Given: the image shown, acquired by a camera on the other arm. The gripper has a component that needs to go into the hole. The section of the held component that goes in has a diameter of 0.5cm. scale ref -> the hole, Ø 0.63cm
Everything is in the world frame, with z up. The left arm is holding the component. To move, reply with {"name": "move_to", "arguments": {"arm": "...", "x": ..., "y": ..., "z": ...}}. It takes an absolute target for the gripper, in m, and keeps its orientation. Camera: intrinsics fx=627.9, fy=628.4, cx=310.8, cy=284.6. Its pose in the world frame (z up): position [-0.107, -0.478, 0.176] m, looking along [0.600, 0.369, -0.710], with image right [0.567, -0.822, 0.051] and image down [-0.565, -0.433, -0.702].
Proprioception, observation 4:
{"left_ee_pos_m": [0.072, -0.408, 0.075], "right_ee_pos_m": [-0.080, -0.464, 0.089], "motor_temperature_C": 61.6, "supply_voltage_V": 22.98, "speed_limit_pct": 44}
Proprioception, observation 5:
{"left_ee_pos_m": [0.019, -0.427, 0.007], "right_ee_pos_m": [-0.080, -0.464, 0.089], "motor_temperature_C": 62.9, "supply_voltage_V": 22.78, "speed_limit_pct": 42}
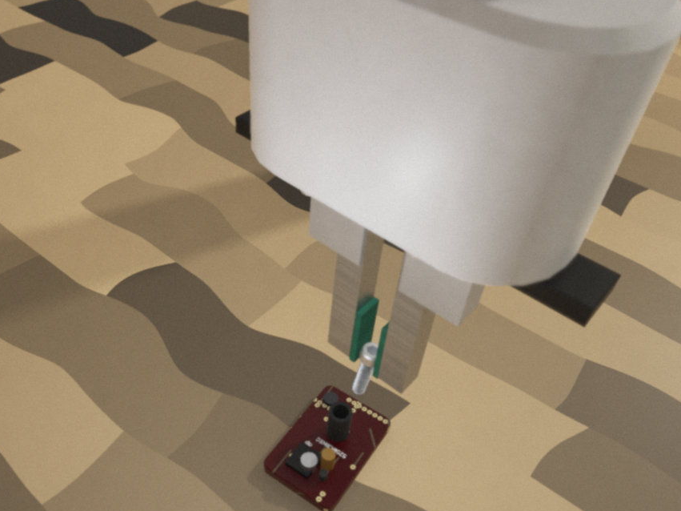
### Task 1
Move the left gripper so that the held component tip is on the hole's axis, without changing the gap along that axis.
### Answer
{"name": "move_to", "arguments": {"arm": "left", "x": 0.017, "y": -0.423, "z": 0.007}}

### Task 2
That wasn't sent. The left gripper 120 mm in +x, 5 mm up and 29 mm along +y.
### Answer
{"name": "move_to", "arguments": {"arm": "left", "x": 0.139, "y": -0.398, "z": 0.012}}

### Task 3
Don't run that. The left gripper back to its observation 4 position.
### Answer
{"name": "move_to", "arguments": {"arm": "left", "x": 0.072, "y": -0.408, "z": 0.075}}
